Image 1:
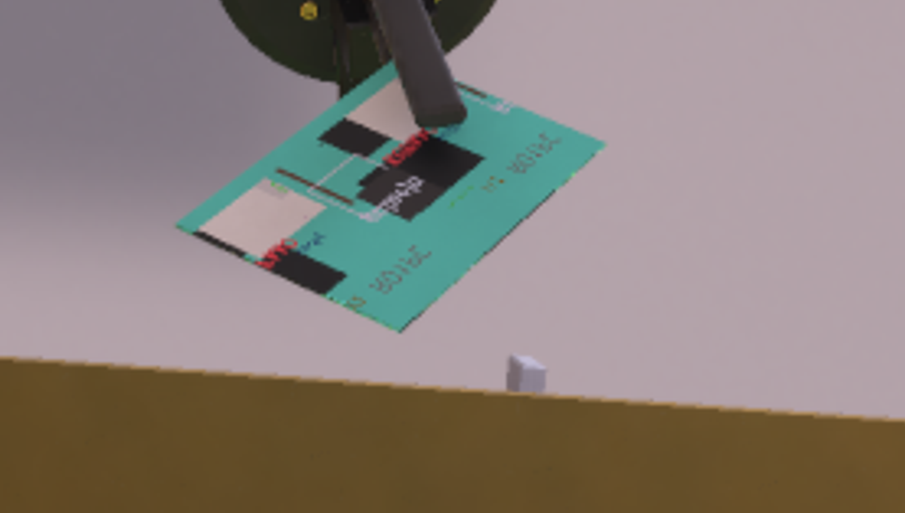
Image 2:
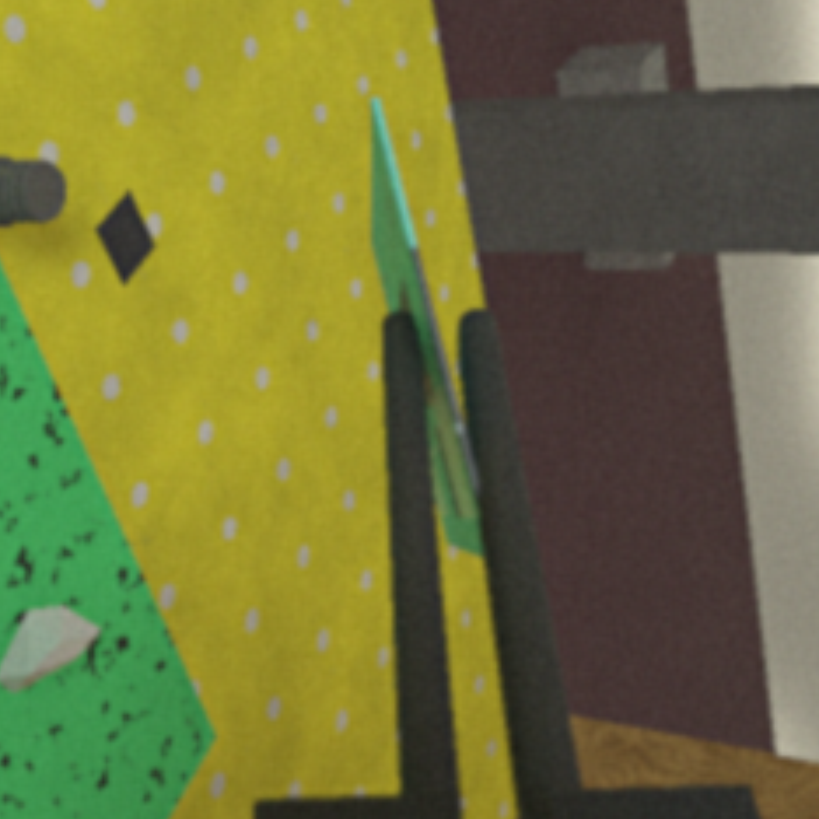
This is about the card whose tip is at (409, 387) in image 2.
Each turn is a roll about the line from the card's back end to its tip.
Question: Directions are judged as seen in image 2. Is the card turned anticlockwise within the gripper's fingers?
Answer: Yes

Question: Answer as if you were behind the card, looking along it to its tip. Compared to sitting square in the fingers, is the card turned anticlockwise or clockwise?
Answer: Anticlockwise

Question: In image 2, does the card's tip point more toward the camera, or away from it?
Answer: Away

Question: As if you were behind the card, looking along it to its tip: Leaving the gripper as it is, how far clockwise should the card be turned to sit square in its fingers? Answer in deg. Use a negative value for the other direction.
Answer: 12.3

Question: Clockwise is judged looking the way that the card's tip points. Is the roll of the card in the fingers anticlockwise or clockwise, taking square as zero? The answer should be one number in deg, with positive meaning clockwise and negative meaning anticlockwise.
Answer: -12.3
